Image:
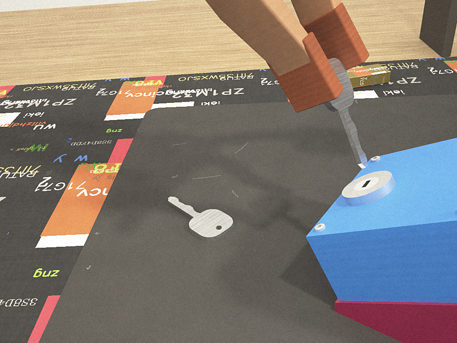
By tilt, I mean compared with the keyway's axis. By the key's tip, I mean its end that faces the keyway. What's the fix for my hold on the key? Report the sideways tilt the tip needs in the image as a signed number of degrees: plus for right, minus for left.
5°
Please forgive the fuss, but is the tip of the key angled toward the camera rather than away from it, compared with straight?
Yes
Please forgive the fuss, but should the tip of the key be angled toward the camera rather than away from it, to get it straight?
No
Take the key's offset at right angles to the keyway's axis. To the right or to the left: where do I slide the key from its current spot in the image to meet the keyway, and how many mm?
To the left, 3 mm
